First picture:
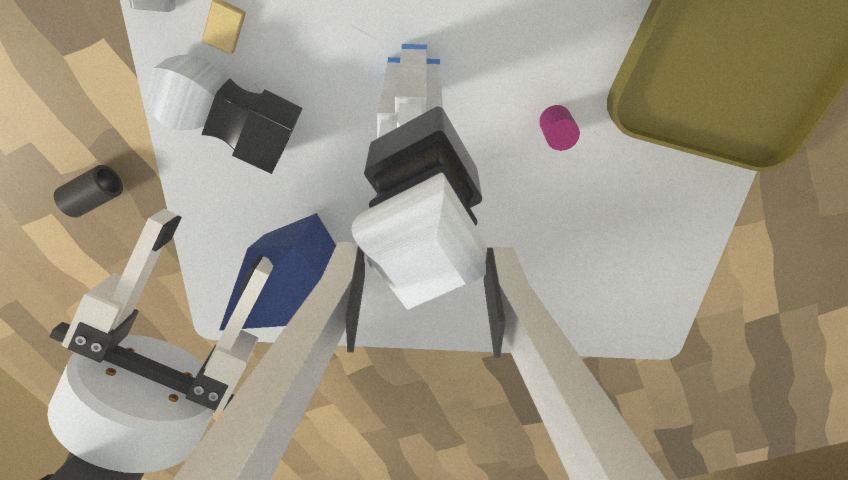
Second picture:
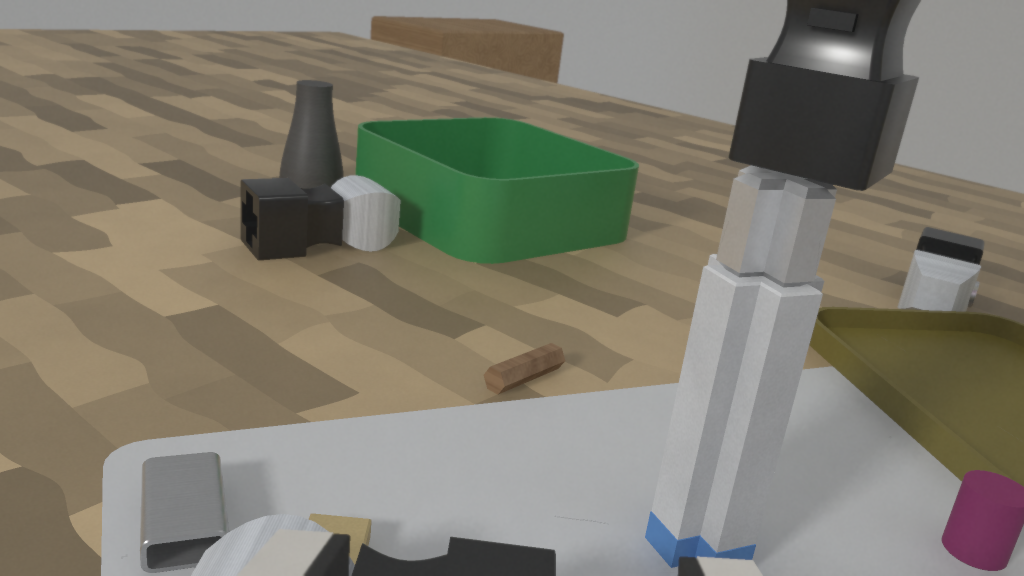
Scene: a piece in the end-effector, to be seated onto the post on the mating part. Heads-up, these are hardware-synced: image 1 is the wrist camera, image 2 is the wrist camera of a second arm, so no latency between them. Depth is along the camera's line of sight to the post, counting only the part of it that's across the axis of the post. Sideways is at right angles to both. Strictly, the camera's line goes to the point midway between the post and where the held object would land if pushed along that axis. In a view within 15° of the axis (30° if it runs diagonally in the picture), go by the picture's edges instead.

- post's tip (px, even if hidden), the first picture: (408, 153)
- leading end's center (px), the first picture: (424, 158)
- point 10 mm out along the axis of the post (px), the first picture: (407, 165)
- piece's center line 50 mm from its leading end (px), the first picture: (423, 228)
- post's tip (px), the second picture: (787, 175)
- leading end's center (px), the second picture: (811, 165)
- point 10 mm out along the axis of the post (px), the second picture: (797, 133)
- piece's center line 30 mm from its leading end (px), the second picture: (844, 34)
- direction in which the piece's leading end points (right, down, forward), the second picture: [-0.12, 0.92, 0.37]
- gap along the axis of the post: 3 mm
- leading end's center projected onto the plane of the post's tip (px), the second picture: (808, 176)
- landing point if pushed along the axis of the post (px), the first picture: (424, 155)

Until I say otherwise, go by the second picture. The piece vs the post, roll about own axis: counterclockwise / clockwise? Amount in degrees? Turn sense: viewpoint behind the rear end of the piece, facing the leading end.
counterclockwise, 31.8 degrees

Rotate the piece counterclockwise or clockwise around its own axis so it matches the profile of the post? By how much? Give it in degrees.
clockwise, 31.8 degrees

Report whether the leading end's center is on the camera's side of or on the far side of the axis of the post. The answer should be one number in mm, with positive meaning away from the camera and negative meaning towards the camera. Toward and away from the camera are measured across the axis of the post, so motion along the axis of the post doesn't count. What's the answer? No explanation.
+4

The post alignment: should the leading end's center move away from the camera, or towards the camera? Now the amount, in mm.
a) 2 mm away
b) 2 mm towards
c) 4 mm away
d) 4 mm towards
d

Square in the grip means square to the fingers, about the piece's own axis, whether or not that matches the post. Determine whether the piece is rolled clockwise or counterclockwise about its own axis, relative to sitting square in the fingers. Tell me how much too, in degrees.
counterclockwise, 31.8 degrees

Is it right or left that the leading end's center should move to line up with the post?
left

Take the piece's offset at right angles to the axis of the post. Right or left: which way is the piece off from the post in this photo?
It's off to the right.
